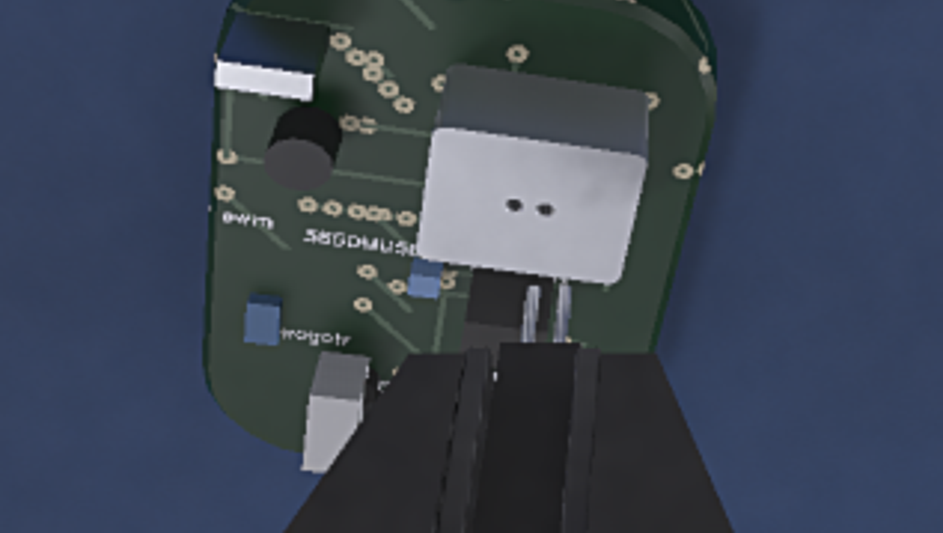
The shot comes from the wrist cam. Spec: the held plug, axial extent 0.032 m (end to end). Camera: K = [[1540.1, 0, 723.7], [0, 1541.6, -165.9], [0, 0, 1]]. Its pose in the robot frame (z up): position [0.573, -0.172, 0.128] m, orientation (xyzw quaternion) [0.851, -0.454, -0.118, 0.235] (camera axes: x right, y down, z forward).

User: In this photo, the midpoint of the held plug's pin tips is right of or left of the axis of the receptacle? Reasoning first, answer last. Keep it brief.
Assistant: Leading end at (549, 289), receptacle at (529, 208)
Gap along the axis ≈ 6.3 mm
Pushed straight in, it lands at (556, 232)
Its miss has a component of 29.4 px right
Scale that way ≈ 12.03 px/mm
Offset = 29.4 / 12.03 = 2.4 mm
Answer: Right
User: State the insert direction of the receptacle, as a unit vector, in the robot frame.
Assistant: [0.00, 0.00, -1.00]
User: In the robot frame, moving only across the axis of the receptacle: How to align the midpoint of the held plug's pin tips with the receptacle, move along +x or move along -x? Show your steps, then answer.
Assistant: Move right ≈ -2.4 mm, along [0.43, -0.90, 0.00]
Move farther from the camera ≈ -2.4 mm, along [-0.90, -0.43, 0.00]
x: -2.4 × 0.43 + -2.4 × -0.9 = 1.1 mm
Answer: +x
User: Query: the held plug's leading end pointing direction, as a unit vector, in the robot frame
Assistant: [-0.05, -0.03, -1.00]
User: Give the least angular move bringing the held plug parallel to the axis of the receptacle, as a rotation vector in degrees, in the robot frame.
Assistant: [2, -3, 0]
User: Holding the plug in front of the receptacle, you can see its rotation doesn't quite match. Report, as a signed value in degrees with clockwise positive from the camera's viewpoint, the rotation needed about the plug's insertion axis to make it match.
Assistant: +11 degrees
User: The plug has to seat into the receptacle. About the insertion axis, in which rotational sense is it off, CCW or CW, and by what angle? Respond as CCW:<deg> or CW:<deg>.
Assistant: CCW:11
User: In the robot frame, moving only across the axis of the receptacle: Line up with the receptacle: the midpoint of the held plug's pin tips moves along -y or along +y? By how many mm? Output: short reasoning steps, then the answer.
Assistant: Move right ≈ -2.4 mm, along [0.43, -0.90, 0.00]
Move farther from the camera ≈ -2.4 mm, along [-0.90, -0.43, 0.00]
y: -2.4 × -0.9 + -2.4 × -0.43 = 3.2 mm
Answer: +y, 3.2 mm
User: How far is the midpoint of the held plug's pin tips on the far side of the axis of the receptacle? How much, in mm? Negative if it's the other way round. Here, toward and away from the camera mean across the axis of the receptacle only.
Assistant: 2.4
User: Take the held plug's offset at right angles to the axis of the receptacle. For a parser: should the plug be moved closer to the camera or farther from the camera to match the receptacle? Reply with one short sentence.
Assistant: It should be moved closer to the camera.
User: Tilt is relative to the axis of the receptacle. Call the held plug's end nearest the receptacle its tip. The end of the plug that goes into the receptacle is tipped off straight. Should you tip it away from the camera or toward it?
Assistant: toward
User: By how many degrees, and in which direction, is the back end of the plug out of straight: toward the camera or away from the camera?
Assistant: 3°, toward the camera
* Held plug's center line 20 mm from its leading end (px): (525, 499)
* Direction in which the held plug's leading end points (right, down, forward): [-0.02, -0.46, 0.89]
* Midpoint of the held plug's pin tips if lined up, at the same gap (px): (521, 265)
